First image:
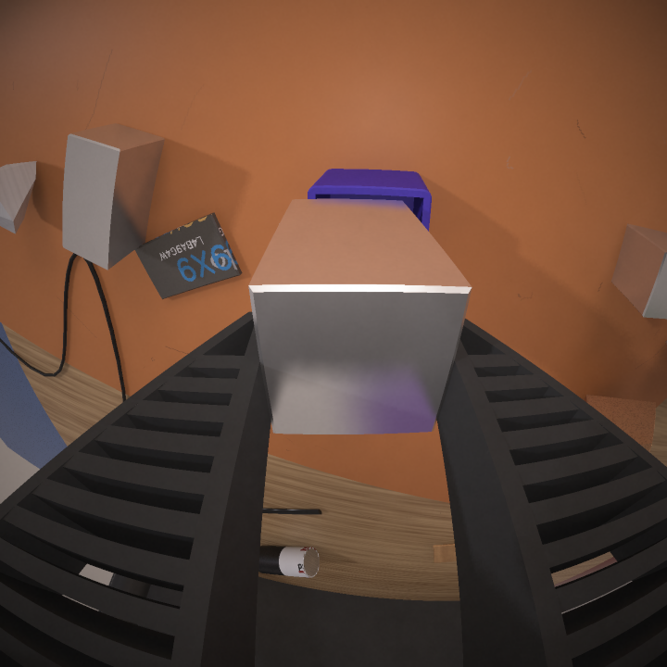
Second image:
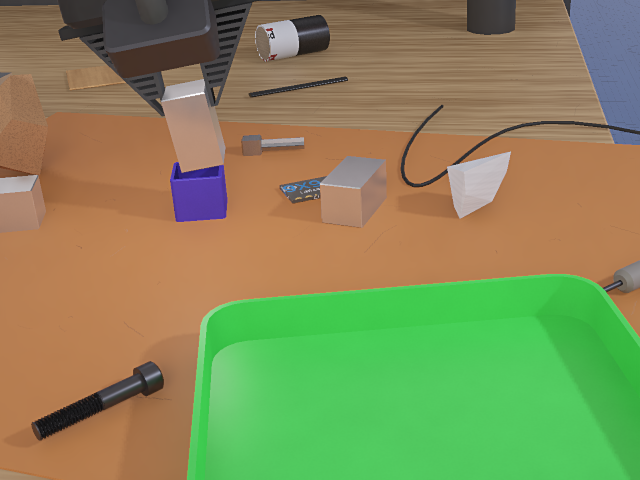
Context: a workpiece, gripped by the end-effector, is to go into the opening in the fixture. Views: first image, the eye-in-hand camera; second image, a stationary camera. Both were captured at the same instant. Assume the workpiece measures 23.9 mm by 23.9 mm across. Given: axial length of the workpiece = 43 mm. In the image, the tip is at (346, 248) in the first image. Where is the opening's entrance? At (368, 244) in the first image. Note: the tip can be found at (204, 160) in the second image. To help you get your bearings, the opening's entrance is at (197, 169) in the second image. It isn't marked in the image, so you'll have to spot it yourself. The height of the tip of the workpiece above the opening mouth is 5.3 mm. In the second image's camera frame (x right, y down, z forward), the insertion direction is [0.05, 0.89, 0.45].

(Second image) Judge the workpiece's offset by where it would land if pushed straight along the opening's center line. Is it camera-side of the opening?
Yes.

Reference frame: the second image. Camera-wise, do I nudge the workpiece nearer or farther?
farther

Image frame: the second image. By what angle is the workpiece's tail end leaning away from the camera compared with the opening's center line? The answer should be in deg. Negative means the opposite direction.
-1

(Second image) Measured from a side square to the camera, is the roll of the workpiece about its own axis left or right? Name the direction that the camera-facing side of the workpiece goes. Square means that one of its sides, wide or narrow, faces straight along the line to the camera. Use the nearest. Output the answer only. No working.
left

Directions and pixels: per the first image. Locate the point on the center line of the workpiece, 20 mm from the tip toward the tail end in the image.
(350, 287)

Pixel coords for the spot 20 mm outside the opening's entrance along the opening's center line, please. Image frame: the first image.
(363, 282)

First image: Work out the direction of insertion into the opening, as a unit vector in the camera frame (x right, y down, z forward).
[0.14, -0.60, 0.79]

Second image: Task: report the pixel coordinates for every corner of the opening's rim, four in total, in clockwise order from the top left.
(176, 163), (219, 159), (218, 176), (173, 179)

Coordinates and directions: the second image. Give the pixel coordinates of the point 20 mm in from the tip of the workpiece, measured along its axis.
(195, 128)

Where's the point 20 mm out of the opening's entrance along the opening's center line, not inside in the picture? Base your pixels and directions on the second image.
(192, 136)

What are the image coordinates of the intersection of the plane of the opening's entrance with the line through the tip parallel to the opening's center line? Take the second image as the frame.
(205, 169)

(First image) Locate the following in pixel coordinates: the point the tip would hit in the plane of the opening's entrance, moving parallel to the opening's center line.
(348, 240)

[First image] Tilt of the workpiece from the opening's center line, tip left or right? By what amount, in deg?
7° left

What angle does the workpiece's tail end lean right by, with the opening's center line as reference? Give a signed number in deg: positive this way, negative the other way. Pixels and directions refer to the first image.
7

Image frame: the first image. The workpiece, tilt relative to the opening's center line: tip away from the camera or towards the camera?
away

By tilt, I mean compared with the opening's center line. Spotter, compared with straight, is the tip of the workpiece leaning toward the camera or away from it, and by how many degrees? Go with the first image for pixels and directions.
Away from the camera, 3°
